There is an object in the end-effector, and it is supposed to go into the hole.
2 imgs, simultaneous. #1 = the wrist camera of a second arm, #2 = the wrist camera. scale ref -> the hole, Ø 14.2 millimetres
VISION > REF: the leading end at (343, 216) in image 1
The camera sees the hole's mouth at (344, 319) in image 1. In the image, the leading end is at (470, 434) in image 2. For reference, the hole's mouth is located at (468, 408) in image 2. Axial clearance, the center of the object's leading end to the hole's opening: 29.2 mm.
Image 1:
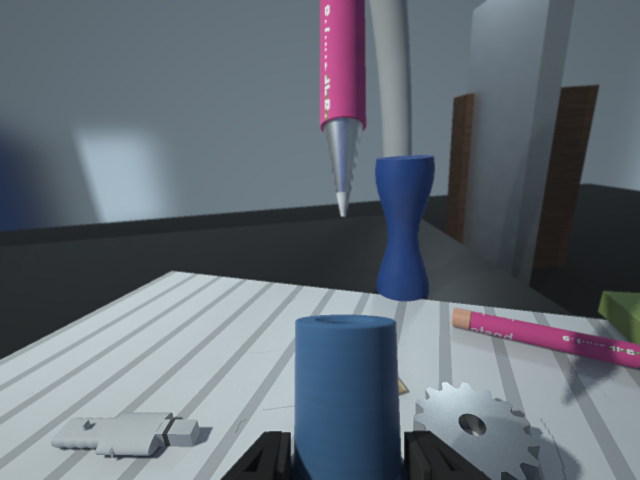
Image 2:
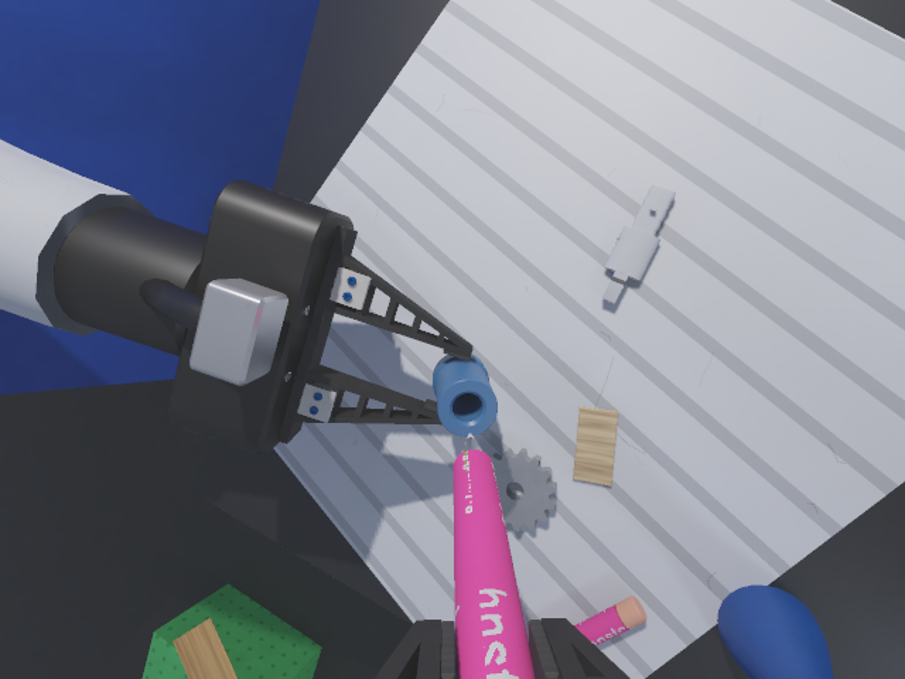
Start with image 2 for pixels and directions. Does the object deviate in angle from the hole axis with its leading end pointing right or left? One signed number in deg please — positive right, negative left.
3

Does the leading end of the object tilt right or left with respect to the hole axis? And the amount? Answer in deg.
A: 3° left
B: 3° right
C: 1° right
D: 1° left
B

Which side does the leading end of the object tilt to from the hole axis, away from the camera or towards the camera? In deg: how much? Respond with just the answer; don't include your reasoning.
2° away

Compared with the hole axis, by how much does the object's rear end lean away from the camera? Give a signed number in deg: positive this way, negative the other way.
-2

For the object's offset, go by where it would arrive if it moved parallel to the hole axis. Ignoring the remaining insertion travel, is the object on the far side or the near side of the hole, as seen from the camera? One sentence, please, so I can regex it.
It is on the near side.

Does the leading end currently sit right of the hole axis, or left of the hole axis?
Left
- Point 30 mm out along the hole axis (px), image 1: (343, 214)
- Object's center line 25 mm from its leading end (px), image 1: (343, 131)
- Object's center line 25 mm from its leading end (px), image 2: (473, 466)
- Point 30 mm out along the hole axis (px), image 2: (475, 437)
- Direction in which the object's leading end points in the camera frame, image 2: [0.00, -0.20, 0.98]
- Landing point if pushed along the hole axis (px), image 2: (463, 407)
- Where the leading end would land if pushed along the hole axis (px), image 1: (345, 320)

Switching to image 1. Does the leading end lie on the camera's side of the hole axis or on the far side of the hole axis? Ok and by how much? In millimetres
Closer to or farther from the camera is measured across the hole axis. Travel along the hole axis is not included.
2.3 mm to the camera's side

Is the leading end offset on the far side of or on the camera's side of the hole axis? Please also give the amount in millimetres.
2.3 mm to the camera's side
